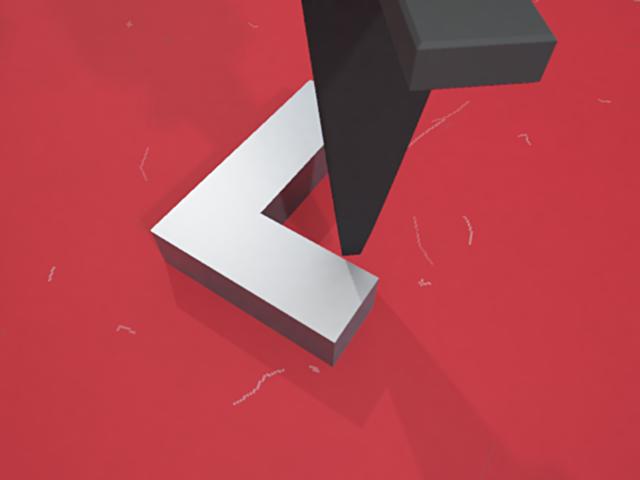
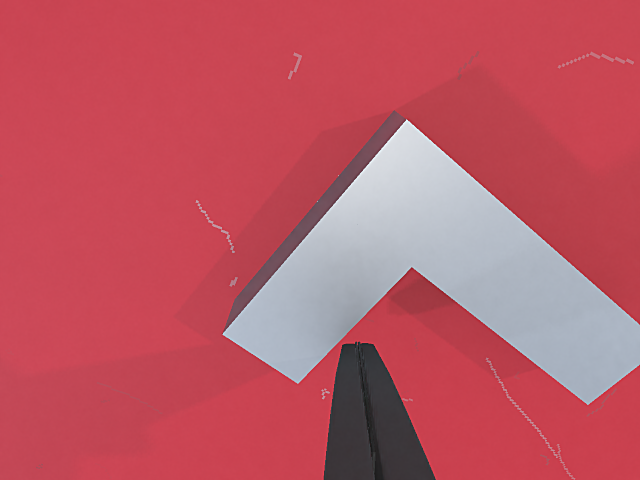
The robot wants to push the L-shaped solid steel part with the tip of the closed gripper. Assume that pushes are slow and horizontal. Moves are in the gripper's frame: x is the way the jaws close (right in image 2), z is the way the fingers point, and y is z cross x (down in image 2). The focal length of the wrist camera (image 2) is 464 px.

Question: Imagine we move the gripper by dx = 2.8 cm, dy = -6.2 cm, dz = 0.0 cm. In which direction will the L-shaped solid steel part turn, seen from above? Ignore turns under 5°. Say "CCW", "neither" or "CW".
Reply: CW
